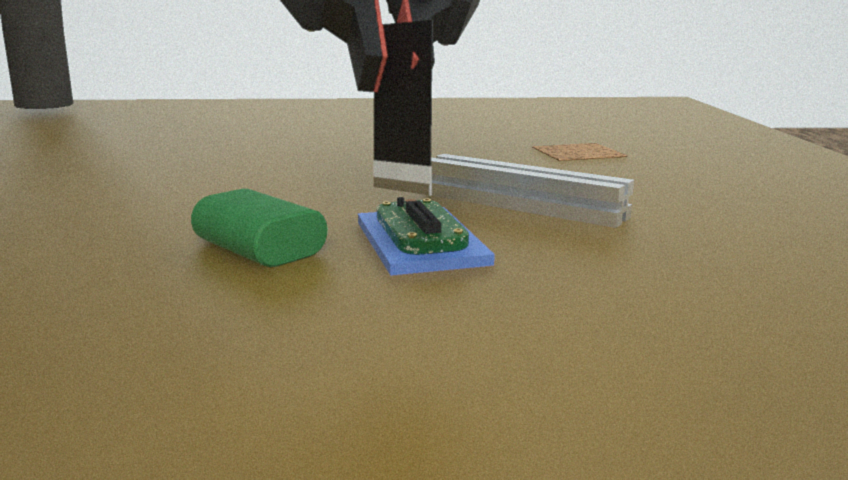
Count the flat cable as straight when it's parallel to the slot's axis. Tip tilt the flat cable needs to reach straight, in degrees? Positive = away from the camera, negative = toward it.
+7°

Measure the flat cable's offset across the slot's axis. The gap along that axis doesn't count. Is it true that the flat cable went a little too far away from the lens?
No

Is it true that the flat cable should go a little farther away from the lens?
Yes

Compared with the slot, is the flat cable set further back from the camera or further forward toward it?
Further forward

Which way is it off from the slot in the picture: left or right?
Left

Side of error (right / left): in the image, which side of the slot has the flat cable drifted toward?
Left

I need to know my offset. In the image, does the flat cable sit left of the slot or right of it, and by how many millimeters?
Left of it, 8 mm
